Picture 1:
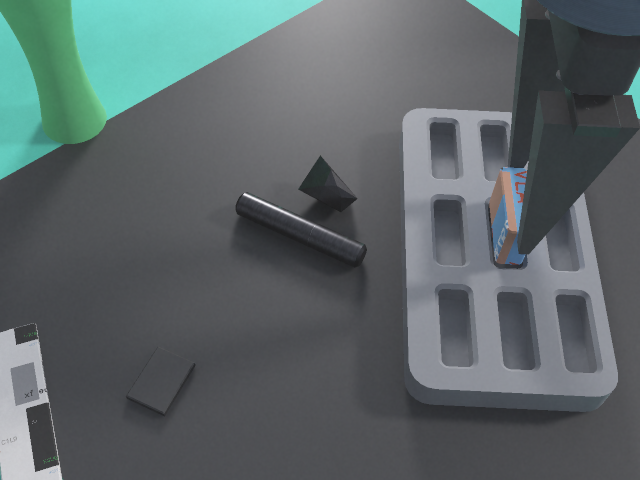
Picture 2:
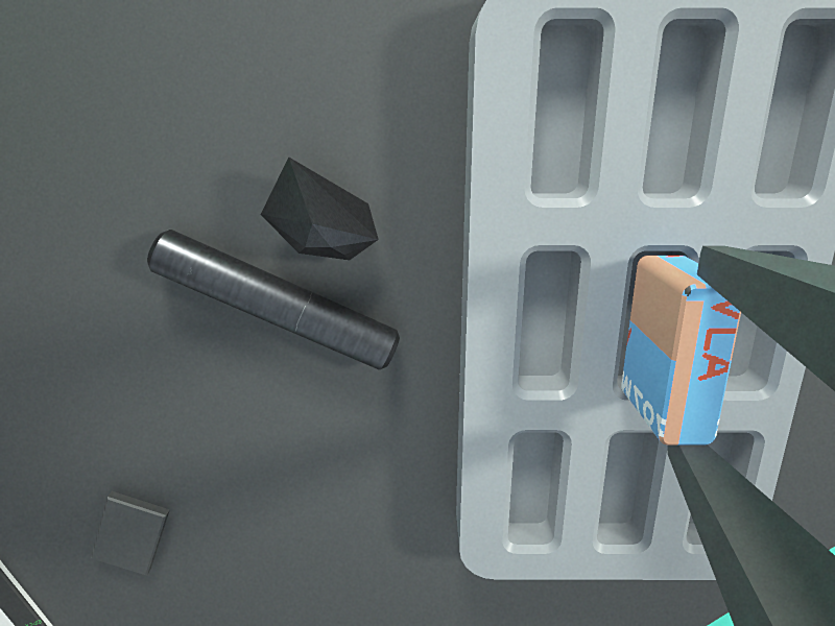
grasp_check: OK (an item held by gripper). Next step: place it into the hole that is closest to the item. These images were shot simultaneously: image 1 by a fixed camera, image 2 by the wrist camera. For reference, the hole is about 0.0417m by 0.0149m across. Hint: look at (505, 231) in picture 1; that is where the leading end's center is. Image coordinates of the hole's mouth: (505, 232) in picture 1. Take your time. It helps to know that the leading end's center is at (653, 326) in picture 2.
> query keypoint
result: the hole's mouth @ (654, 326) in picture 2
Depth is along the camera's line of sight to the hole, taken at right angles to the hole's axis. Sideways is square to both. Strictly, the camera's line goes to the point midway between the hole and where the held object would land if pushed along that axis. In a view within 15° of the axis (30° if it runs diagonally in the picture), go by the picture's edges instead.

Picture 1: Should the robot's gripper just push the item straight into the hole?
Yes. It's lined up and straight, so guide it straight in.
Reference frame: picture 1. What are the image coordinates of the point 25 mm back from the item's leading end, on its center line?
(516, 202)
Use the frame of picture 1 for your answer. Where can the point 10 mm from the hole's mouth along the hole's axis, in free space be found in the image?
(510, 220)
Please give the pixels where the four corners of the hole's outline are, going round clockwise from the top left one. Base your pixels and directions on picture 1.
(488, 199), (516, 200), (524, 266), (494, 265)
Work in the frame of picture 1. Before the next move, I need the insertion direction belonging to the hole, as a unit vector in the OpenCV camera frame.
[-0.03, 0.57, 0.82]
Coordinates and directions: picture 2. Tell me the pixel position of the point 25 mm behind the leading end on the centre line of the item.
(695, 364)
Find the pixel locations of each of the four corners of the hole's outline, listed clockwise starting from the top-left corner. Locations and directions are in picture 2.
(636, 252), (693, 252), (669, 394), (618, 394)
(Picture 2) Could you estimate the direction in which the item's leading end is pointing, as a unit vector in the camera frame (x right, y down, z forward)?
[0.00, -0.33, 0.94]
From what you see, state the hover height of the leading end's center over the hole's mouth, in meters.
0.000 m
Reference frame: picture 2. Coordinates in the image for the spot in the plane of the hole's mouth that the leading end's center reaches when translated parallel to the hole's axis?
(652, 326)
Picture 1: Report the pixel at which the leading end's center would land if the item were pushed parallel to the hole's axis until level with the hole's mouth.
(504, 232)
